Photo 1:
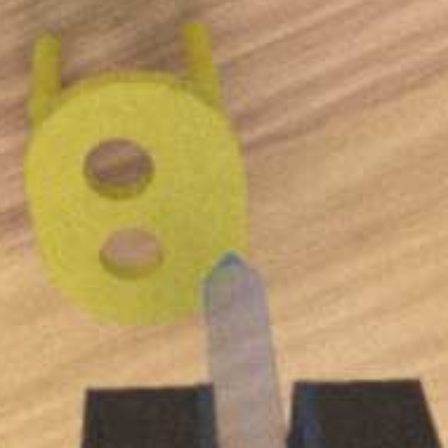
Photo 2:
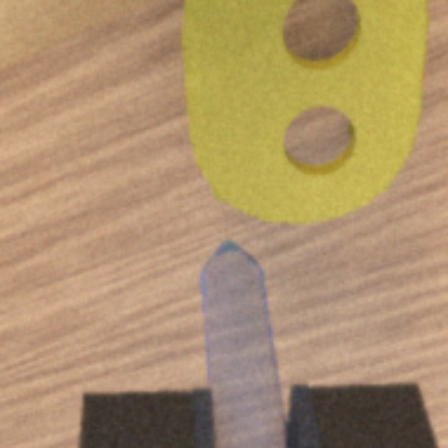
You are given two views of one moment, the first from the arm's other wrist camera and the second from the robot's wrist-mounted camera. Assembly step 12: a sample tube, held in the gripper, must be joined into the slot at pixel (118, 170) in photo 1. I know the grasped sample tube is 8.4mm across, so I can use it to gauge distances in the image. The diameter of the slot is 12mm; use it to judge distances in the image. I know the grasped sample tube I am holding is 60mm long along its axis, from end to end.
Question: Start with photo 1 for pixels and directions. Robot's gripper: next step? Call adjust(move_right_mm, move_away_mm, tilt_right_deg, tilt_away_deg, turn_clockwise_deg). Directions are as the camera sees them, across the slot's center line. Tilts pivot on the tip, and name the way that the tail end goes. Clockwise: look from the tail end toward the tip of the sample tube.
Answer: adjust(-15.9, 1.9, 2, 3, 0)
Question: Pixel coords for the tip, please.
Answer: (230, 258)
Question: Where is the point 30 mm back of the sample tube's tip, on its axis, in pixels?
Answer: (246, 401)
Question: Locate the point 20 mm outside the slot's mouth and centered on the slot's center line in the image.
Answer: (121, 241)
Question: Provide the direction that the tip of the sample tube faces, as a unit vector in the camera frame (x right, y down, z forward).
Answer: [-0.05, -0.69, 0.72]
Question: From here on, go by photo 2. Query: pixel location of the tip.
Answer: (228, 246)
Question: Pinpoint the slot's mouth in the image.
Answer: (319, 141)
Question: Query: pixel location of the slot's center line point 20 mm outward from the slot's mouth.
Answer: (333, 197)
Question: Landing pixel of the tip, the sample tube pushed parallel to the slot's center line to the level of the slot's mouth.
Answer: (224, 158)
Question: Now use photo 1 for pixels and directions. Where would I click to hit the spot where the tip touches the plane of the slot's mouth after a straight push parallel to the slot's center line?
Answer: (211, 151)
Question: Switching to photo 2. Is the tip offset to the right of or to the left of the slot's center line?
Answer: Left
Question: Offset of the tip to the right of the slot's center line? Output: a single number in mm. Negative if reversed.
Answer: -16.0
